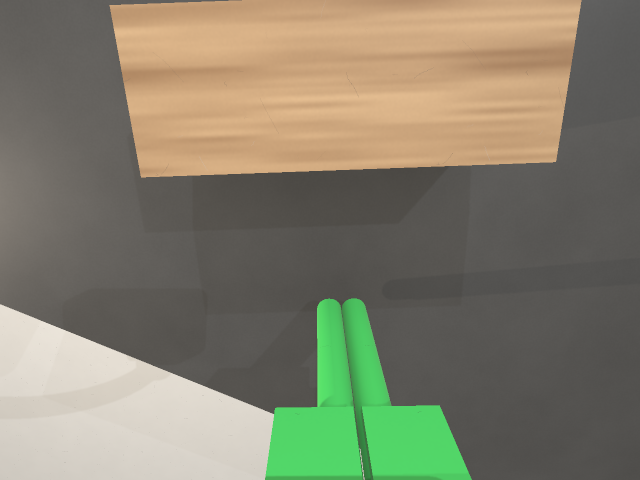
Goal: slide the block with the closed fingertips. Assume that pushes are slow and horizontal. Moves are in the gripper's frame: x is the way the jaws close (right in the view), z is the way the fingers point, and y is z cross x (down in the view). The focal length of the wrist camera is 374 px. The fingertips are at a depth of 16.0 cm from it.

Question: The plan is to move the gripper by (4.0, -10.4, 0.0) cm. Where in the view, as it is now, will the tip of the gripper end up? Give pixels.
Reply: (461, 35)

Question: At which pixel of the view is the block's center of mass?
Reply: (339, 95)

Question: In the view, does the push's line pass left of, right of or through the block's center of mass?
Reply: Right of it

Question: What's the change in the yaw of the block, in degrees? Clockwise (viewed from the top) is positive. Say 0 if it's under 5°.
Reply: -36
